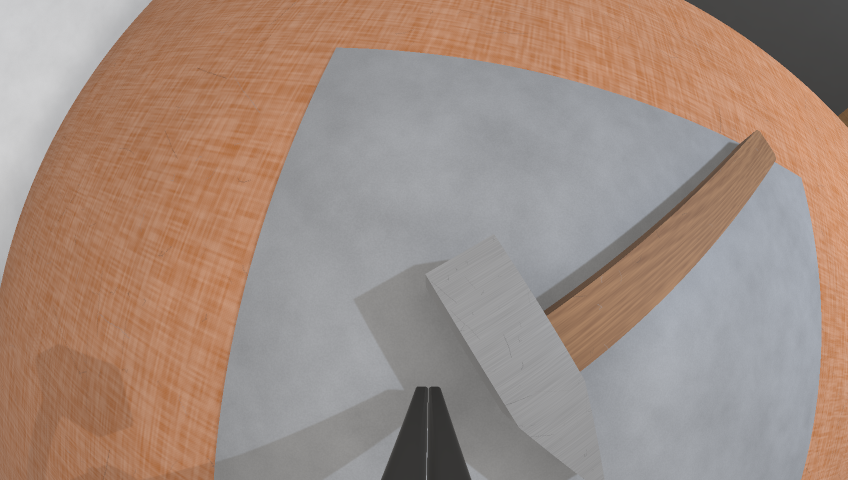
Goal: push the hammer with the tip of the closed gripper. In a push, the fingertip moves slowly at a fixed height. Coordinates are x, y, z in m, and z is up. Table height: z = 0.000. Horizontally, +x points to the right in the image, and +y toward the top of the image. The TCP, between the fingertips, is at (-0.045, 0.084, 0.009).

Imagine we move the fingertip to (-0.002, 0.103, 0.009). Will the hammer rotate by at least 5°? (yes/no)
no

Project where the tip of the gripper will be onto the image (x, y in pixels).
(530, 348)

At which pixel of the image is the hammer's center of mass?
(548, 340)

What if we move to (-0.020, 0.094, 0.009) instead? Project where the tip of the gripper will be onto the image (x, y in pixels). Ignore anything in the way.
(488, 371)

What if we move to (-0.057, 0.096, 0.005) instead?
(397, 367)
